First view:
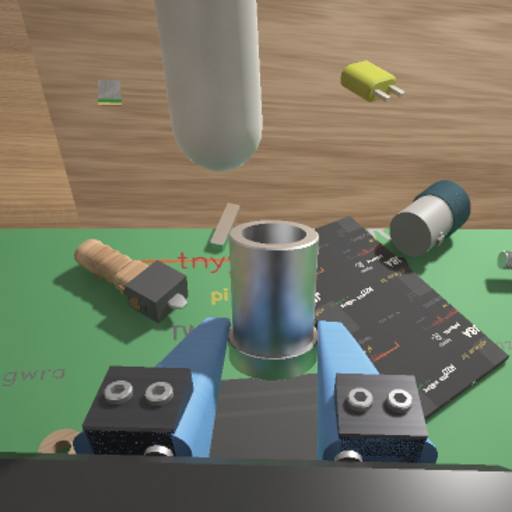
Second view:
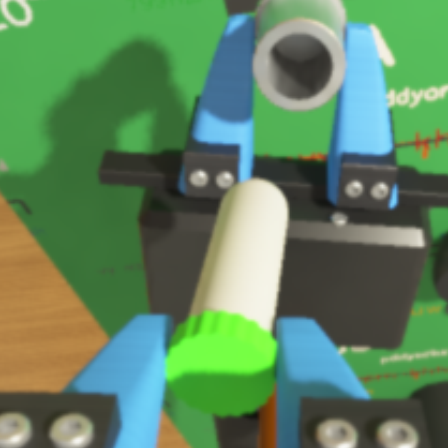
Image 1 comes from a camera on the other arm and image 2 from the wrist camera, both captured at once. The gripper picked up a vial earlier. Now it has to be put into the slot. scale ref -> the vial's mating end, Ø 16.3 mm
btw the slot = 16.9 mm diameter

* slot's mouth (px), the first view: (274,233)
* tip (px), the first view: (221,169)
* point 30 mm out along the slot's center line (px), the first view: (274,106)
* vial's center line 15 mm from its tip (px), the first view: (213,80)
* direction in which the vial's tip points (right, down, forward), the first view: [0.00, 0.87, 0.49]
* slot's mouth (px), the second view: (299,67)
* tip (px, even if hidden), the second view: (257,196)
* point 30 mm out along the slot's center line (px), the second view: (297,116)
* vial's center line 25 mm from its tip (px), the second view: (245,251)
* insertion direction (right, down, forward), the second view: [0.02, -0.63, 0.78]
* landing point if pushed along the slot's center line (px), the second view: (261,159)
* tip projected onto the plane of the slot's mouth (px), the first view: (226,270)

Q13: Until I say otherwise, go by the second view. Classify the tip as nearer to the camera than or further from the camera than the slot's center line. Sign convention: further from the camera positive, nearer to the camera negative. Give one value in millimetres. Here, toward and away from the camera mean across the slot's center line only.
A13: 26.0

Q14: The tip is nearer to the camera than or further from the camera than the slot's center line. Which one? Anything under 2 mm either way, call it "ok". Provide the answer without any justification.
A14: further

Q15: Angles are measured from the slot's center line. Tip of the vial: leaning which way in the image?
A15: Right

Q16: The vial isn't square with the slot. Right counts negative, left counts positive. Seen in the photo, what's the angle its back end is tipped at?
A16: 3°
